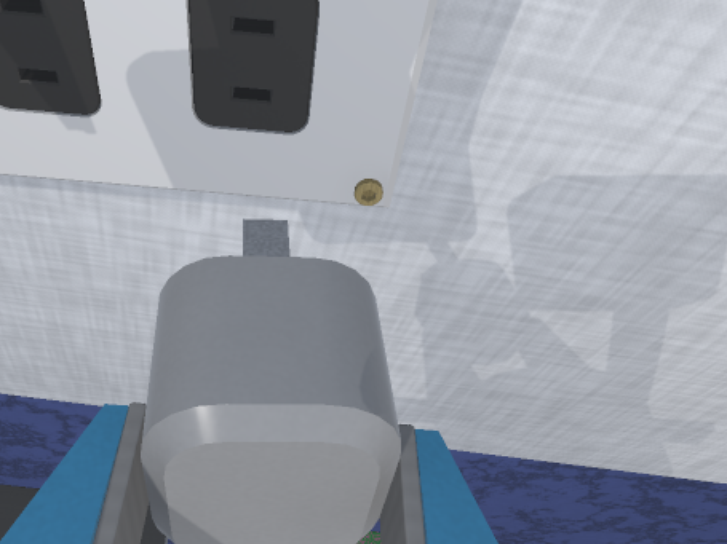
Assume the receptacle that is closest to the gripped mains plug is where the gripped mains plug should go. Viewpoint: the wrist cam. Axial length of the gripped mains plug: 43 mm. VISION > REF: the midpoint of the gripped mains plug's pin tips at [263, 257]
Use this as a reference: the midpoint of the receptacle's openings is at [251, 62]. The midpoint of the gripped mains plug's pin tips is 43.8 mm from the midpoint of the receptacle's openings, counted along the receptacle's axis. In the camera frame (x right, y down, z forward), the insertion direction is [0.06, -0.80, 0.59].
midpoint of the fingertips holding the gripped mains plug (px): [269, 445]
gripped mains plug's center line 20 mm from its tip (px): [266, 356]
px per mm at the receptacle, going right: 5.6
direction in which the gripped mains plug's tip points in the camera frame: [-0.04, -0.77, 0.64]
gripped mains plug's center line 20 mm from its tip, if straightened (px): [252, 362]
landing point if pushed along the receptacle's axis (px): [281, 95]
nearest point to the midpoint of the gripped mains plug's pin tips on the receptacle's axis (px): [225, 223]
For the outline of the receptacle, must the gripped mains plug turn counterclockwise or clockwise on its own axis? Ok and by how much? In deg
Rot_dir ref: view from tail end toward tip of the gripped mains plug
0 degrees
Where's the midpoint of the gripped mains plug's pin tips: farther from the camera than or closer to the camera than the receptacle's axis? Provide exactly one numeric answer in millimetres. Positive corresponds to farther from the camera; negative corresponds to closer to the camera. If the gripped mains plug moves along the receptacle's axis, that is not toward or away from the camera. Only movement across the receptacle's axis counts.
5.3
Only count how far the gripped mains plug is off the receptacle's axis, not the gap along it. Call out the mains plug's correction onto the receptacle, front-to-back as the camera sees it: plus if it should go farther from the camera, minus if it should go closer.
-5.3 mm
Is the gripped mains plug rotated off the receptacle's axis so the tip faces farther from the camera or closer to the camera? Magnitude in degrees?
4 degrees farther
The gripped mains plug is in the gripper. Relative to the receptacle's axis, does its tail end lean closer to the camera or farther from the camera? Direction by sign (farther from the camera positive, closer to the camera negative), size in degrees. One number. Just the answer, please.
-4
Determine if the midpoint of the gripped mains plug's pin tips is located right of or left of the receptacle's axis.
right
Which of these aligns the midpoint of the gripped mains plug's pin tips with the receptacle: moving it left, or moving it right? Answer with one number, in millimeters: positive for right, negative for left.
-6.2
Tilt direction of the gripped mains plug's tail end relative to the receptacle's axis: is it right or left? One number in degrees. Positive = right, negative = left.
5
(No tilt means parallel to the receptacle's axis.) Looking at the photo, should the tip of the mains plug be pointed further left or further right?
It should be pointed further right.
